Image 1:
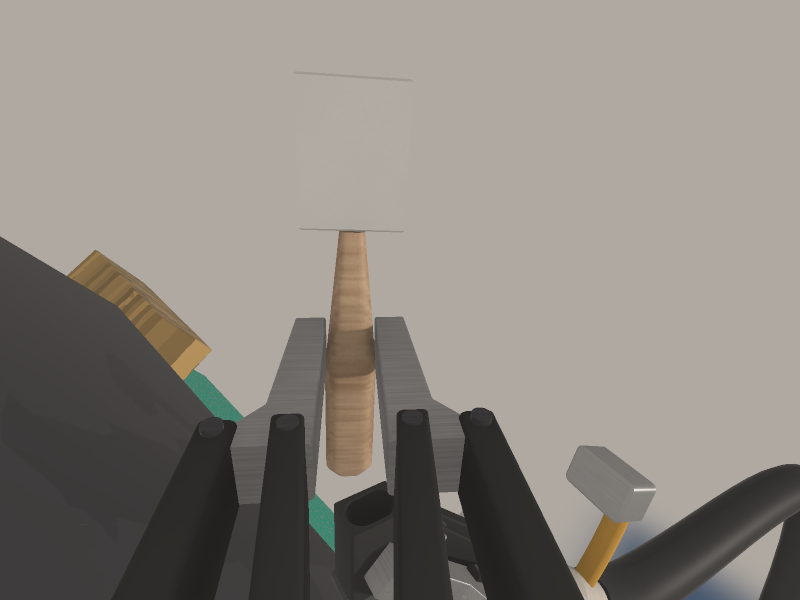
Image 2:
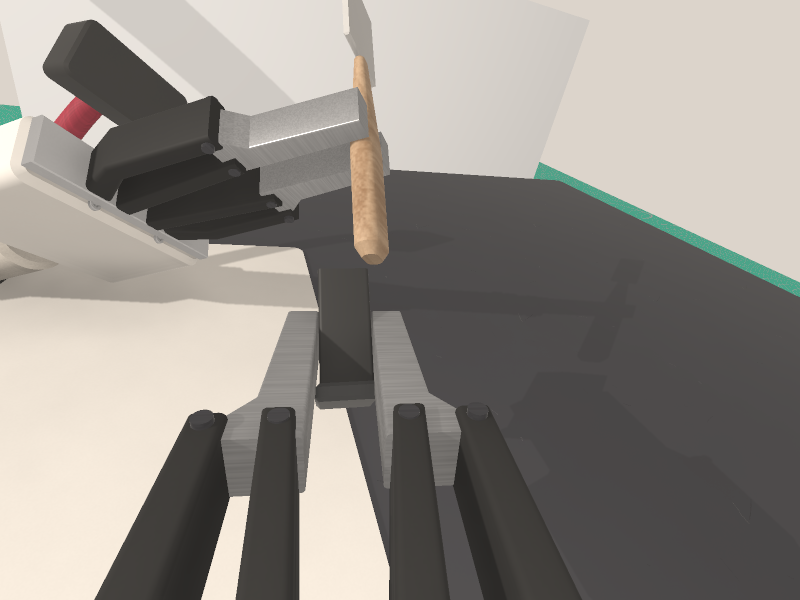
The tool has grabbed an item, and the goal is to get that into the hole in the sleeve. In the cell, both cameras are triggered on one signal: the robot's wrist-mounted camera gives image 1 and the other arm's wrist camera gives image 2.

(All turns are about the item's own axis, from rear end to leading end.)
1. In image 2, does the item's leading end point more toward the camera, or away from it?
toward

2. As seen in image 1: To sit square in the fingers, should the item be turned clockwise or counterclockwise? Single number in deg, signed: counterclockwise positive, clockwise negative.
0
